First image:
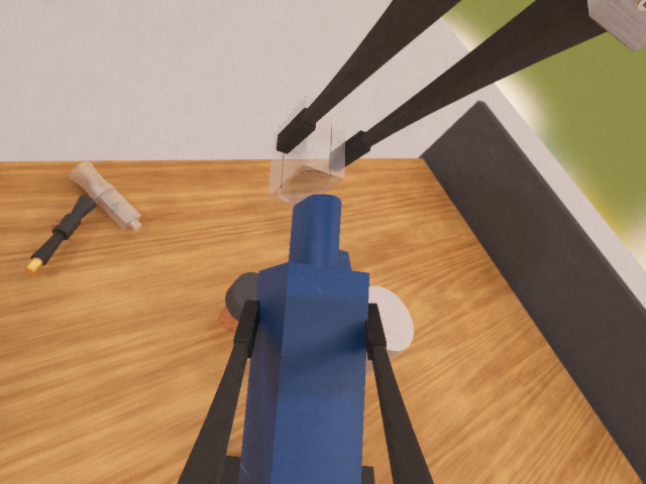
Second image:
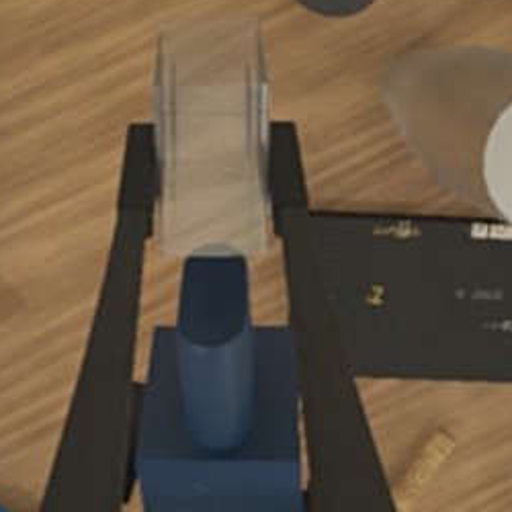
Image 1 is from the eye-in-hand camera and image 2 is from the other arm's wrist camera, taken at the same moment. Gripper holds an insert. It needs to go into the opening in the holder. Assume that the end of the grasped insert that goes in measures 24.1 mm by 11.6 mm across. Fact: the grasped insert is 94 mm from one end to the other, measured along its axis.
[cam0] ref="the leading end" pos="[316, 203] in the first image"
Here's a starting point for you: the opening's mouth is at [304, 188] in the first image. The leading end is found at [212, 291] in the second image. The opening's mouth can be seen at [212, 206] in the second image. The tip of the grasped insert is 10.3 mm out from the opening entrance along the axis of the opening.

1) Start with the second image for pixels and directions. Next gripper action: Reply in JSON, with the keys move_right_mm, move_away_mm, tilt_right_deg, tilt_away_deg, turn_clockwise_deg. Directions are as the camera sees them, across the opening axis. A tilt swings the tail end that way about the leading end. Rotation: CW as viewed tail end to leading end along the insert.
{"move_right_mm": 0.2, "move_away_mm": 9.8, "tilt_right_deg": -3, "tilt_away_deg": -9, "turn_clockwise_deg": 4}
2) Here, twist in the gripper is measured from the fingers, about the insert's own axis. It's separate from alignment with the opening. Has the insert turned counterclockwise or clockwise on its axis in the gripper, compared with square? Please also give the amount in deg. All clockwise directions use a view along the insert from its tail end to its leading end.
25° clockwise
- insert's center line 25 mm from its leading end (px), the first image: [311, 274]
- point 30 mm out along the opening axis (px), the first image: [301, 264]
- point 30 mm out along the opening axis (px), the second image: [214, 346]
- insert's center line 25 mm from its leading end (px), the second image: [221, 391]
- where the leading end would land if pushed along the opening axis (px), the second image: [212, 238]
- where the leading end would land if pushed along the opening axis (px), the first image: [317, 177]
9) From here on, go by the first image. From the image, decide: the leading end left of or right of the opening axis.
right
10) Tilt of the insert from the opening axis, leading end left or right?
right
